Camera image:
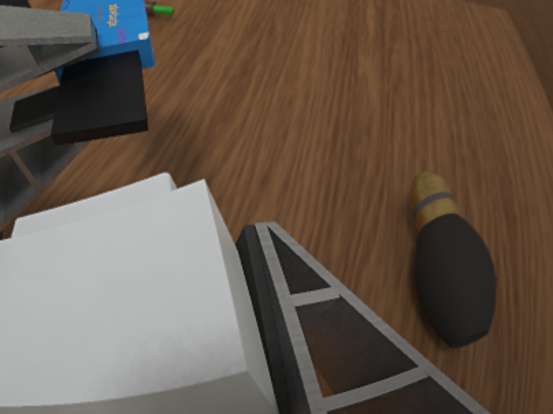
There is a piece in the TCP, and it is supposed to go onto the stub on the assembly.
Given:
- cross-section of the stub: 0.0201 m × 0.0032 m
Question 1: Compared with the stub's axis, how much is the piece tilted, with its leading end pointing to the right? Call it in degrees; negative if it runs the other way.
1
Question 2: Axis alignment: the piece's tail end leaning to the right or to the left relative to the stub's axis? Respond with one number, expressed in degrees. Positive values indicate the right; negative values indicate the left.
-1
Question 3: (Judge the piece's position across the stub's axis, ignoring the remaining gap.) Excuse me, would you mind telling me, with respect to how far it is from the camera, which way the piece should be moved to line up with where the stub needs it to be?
Nearer the camera
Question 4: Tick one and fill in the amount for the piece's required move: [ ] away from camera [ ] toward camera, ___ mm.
Toward camera, 4.4 mm
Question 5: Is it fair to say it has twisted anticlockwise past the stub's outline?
Yes
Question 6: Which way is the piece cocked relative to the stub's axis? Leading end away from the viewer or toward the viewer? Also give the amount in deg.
6 deg away
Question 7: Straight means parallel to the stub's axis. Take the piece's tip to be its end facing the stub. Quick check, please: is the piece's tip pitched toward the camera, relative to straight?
No
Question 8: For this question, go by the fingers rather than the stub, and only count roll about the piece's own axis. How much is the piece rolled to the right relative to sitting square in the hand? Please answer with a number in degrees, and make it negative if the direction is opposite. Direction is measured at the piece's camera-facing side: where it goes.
-26
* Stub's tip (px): (99,133)
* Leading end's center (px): (102,220)
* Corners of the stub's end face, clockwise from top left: (50,134), (146,119), (148,130), (54,145)
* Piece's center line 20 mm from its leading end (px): (97,312)
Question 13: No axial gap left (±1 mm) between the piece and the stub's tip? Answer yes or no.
No
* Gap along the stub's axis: 19.8 mm
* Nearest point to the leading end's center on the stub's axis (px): (96,205)
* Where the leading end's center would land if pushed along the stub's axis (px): (104,148)
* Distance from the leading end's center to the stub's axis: 4.5 mm
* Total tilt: 6 deg
